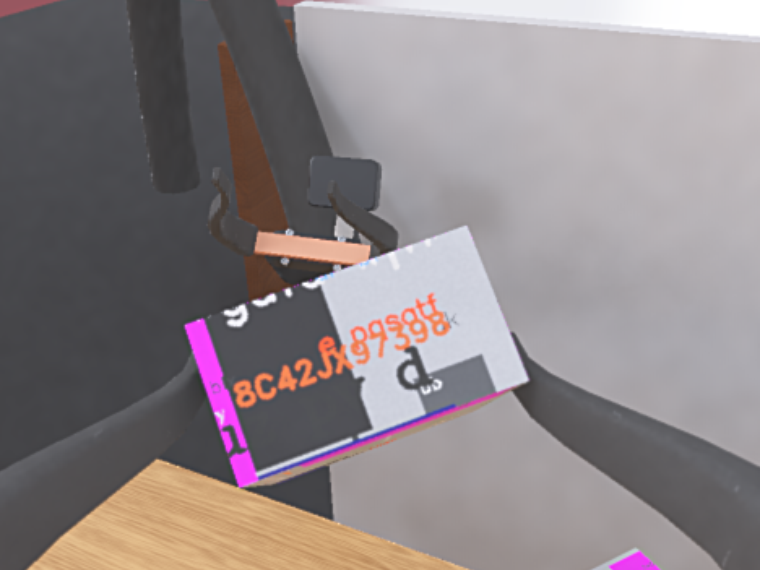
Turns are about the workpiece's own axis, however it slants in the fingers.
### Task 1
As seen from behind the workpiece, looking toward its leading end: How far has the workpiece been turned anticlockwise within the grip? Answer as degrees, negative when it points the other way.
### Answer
+18
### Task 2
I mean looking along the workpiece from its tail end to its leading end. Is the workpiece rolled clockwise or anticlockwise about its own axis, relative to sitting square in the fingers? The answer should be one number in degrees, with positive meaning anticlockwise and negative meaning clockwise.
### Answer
+18
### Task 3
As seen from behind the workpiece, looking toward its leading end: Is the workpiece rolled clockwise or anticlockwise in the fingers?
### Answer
anticlockwise
